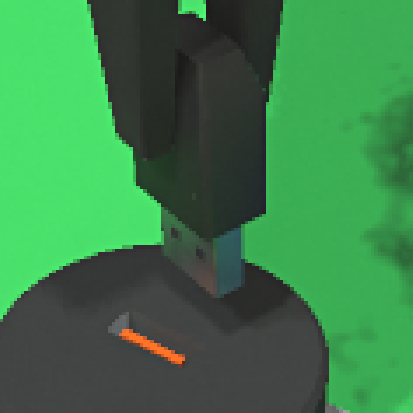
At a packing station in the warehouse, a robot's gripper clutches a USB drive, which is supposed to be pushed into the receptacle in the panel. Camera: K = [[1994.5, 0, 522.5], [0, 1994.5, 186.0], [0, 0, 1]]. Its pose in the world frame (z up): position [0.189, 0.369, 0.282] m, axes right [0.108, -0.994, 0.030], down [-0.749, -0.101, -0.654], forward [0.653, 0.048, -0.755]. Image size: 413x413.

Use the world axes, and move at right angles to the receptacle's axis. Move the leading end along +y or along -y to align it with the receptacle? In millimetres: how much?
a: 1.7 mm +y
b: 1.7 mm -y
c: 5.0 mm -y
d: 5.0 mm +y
d
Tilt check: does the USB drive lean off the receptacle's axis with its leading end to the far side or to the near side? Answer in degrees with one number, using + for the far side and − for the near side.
-1.4
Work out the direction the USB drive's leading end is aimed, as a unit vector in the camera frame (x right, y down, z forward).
[-0.07, 0.78, 0.62]
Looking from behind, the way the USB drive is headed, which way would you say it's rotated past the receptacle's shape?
Clockwise.
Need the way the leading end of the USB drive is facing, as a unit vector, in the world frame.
[-0.19, 0.02, -0.98]
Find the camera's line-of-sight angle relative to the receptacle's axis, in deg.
45.7 degrees
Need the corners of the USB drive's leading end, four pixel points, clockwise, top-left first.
[162, 253], [189, 239], [244, 285], [216, 300]
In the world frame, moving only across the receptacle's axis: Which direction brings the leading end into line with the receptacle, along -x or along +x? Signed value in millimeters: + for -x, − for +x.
+4.8
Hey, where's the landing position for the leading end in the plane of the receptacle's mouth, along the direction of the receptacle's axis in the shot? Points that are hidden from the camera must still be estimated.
[201, 318]
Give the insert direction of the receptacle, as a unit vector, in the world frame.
[-0.17, 0.07, -0.98]
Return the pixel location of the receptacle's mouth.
[156, 337]
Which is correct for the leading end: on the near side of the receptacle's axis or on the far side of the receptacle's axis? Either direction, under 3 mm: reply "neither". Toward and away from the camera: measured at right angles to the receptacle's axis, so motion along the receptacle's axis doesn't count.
far side
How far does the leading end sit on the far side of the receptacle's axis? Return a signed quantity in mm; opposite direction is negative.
+3.7
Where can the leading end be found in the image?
[203, 269]
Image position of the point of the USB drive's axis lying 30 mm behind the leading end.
[196, 85]
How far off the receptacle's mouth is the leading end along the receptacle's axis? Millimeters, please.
9.0 mm
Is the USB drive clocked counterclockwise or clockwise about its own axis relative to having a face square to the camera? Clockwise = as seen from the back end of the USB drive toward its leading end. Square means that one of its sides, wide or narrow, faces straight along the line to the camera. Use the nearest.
counterclockwise
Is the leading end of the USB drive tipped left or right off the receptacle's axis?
right
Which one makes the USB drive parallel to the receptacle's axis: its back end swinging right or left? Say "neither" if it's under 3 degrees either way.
neither
